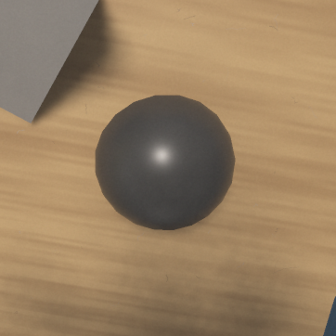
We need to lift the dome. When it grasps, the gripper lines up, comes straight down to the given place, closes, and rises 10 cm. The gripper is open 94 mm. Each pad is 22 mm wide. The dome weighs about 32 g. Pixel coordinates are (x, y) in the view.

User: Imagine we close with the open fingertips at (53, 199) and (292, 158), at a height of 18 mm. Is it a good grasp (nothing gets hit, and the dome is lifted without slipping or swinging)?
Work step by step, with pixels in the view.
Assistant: Way in: clear.
The fingers overlap it by 12 mm from their tips.
They meet a corner or a slope.
That's too steep for friction to hold.
Answer: No
